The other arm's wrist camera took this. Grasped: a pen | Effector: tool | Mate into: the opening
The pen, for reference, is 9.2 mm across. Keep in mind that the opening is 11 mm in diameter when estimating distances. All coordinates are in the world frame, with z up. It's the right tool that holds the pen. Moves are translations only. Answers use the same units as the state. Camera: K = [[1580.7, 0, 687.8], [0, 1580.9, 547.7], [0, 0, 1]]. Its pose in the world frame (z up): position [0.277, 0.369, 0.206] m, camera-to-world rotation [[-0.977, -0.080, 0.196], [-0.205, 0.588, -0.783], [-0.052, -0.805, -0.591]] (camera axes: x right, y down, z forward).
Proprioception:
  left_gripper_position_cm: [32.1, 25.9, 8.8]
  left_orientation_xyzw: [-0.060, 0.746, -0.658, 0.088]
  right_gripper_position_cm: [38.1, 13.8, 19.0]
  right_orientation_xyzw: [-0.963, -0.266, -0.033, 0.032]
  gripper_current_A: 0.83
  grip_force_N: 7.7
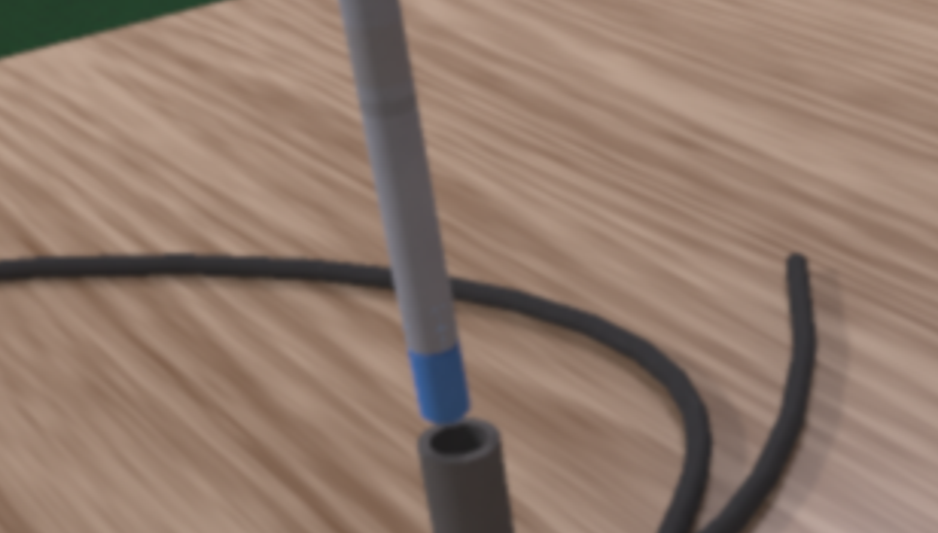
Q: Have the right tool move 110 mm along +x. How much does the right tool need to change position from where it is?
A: [11.0, 0.0, 0.0]
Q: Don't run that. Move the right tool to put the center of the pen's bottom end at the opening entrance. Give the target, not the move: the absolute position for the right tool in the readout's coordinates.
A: [38.0, 13.7, 18.4]
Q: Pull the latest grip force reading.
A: 7.7 N
